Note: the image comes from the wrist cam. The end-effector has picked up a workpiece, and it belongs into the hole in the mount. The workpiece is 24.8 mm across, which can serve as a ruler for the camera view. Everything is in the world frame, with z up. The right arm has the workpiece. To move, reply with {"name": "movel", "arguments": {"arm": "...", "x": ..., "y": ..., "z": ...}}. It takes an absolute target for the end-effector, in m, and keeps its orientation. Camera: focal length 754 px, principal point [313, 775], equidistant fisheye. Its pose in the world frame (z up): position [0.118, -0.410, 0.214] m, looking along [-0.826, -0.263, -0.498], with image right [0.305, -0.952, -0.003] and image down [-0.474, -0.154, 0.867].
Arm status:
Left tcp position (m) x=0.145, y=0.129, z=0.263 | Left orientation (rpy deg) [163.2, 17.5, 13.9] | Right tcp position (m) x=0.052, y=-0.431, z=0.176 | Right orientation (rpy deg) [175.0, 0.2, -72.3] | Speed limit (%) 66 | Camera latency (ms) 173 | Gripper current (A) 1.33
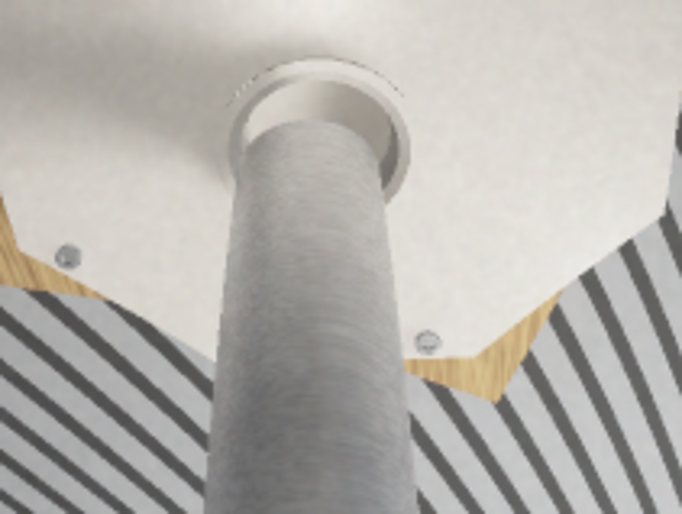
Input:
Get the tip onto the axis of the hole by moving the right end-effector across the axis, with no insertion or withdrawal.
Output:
{"name": "movel", "arguments": {"arm": "right", "x": 0.055, "y": -0.432, "z": 0.176}}
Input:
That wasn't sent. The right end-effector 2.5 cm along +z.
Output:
{"name": "movel", "arguments": {"arm": "right", "x": 0.052, "y": -0.431, "z": 0.201}}
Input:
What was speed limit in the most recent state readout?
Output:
66%
